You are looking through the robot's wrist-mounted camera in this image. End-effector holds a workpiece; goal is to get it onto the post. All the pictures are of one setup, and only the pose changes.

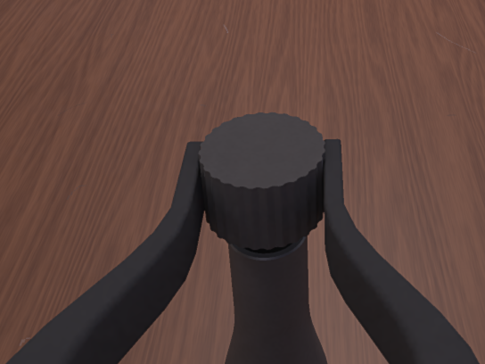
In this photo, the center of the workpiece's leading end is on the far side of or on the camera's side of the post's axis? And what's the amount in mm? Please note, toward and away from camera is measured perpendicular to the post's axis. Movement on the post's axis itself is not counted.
0.0 mm
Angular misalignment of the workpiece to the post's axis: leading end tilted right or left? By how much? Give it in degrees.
0 degrees
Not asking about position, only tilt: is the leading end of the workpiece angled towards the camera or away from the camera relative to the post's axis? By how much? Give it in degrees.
0 degrees

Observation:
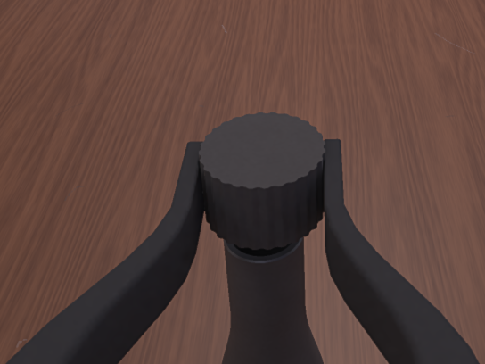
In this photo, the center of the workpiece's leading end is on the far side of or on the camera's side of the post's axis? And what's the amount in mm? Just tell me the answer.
0.4 mm to the far side
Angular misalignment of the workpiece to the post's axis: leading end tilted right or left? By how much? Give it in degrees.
0 degrees
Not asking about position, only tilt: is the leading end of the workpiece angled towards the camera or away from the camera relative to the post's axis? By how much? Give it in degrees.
0 degrees

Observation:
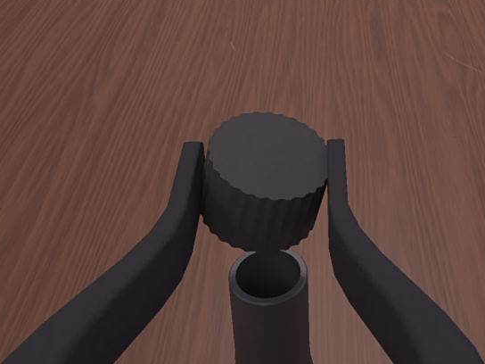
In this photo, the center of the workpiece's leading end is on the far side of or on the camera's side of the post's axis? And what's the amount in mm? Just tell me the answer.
3.9 mm to the far side
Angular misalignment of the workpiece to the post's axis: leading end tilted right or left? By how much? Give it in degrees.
12 degrees left
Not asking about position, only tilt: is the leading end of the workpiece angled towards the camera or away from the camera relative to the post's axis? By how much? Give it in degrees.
7 degrees away

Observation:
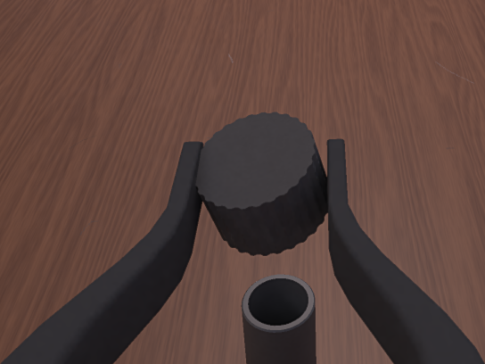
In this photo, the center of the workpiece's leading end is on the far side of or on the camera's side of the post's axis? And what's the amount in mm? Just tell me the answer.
0.3 mm to the camera's side
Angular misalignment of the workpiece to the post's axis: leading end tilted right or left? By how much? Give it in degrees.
13 degrees right
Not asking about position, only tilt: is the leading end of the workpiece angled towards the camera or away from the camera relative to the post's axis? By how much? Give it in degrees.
9 degrees away

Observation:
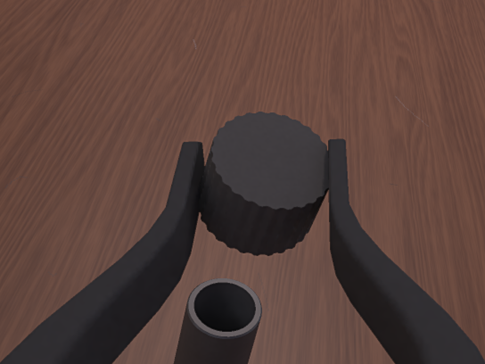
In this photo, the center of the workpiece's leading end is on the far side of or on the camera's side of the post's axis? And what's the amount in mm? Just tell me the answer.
2.1 mm to the far side
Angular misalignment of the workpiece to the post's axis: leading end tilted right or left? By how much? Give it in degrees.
4 degrees left
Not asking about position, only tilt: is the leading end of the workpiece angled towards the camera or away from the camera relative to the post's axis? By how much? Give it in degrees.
10 degrees away

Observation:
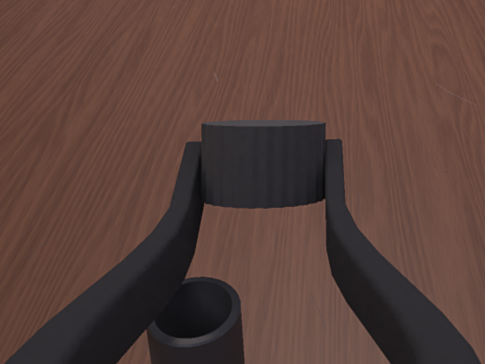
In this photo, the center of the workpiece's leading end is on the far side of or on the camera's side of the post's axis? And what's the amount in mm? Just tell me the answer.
15.5 mm to the far side
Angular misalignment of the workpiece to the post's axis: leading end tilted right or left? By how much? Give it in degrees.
5 degrees left
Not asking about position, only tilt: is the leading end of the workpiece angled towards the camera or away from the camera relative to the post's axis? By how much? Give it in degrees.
28 degrees towards

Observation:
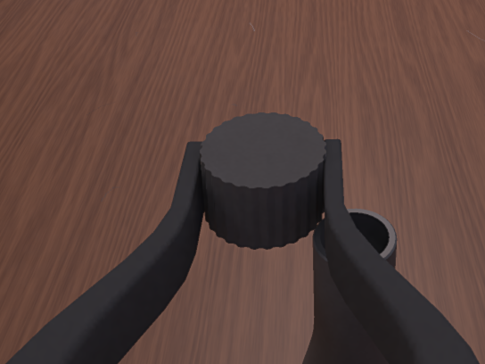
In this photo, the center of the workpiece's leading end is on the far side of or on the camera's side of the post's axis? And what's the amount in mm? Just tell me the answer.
7.3 mm to the far side
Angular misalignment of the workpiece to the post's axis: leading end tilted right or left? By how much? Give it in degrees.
1 degree left
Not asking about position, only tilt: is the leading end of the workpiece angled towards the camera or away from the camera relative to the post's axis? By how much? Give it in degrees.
0 degrees

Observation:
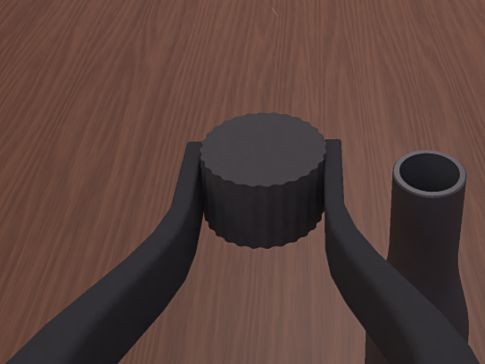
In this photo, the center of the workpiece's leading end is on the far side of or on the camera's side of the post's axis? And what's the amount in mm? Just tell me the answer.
12.8 mm to the camera's side
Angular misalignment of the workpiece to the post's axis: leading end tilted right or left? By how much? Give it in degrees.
2 degrees left
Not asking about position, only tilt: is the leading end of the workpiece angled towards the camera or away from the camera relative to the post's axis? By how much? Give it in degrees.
2 degrees towards
